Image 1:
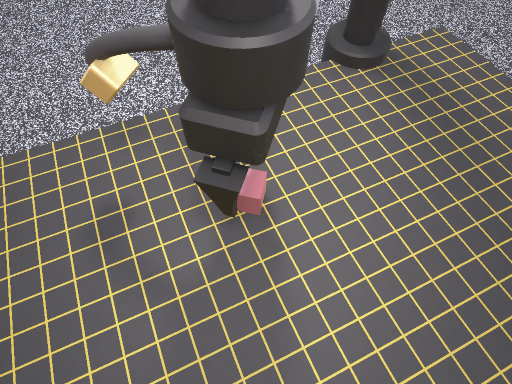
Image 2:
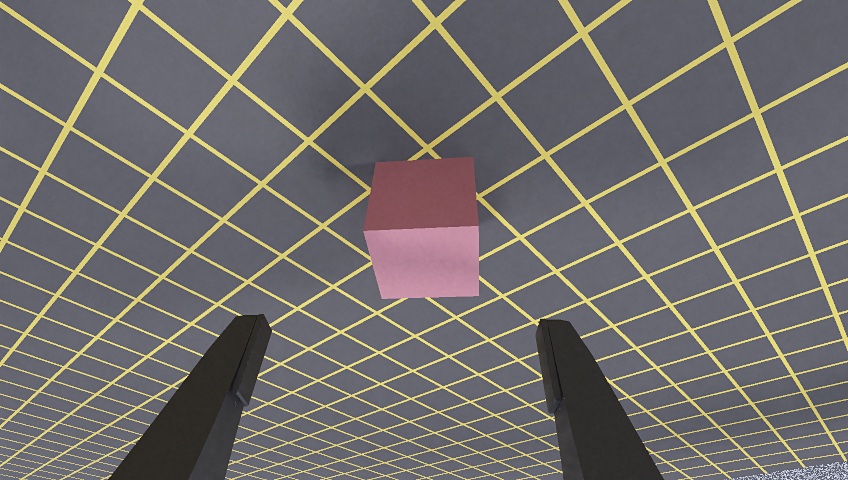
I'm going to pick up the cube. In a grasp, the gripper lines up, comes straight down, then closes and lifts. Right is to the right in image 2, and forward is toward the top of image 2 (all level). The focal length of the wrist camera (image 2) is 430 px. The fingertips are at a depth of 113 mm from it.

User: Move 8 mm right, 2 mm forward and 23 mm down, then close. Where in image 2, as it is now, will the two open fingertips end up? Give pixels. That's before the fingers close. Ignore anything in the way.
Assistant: (316, 255) and (555, 257)

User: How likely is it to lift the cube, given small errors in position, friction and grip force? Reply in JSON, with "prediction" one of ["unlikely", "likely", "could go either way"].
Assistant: {"prediction": "could go either way"}

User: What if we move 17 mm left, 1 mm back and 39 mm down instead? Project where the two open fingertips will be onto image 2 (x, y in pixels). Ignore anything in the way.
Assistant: (253, 222) and (467, 223)

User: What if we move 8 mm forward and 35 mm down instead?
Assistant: (293, 211) and (524, 212)
